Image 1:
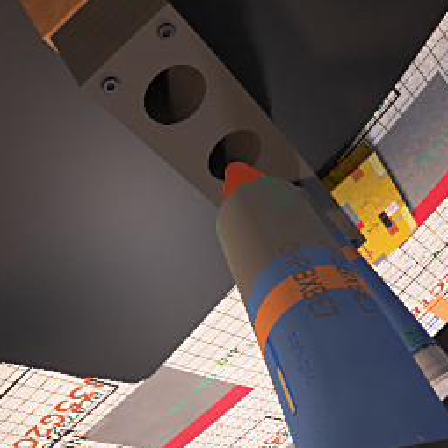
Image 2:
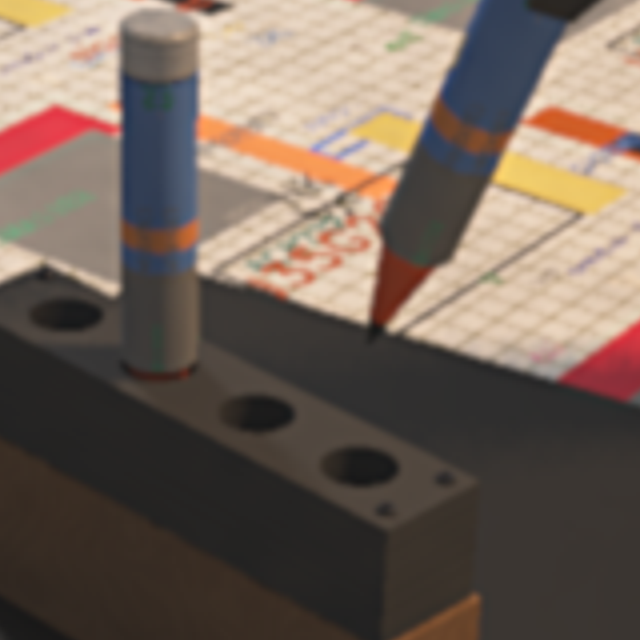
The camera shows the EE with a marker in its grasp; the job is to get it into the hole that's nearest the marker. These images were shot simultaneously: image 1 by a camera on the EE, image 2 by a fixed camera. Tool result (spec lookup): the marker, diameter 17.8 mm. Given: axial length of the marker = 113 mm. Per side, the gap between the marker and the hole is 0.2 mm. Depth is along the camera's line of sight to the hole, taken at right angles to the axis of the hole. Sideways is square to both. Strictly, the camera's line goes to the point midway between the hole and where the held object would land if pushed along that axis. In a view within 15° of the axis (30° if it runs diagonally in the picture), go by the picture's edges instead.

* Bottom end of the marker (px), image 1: [229, 159]
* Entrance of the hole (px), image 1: [175, 95]
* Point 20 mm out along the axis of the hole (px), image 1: [208, 134]
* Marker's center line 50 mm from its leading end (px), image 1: [293, 278]
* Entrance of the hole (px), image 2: [359, 466]
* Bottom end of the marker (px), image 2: [368, 341]
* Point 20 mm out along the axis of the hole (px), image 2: [363, 388]
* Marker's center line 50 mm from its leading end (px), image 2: [451, 166]
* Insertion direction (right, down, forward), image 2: [-0.05, 0.82, 0.57]
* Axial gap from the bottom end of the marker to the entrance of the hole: 32.1 mm
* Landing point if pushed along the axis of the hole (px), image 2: [362, 468]
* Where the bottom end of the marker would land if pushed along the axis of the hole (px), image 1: [173, 93]
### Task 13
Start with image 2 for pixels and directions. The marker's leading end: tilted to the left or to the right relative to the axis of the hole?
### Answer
Left
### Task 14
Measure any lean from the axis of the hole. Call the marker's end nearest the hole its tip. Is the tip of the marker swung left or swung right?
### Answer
It's swung left.
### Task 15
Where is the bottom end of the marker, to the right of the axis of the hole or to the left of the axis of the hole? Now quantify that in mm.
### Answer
Right, 0.6 mm
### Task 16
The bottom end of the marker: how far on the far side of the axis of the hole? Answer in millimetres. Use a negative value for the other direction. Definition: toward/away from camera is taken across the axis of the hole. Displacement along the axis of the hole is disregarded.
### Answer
-0.6
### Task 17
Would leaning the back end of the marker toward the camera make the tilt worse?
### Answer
Yes
